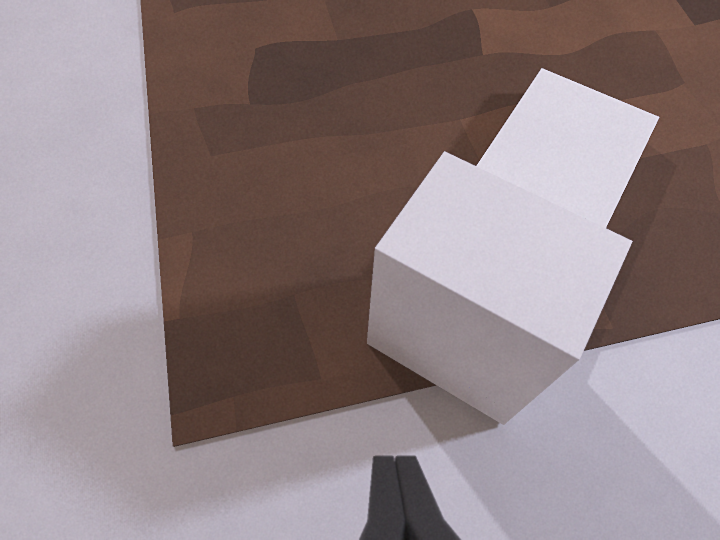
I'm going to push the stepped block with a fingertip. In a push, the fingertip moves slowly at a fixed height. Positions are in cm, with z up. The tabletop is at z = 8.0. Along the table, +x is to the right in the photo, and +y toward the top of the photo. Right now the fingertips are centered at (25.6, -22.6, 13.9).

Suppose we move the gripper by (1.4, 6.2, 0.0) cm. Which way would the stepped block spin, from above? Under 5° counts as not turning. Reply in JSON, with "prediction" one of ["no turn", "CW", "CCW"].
{"prediction": "CW"}
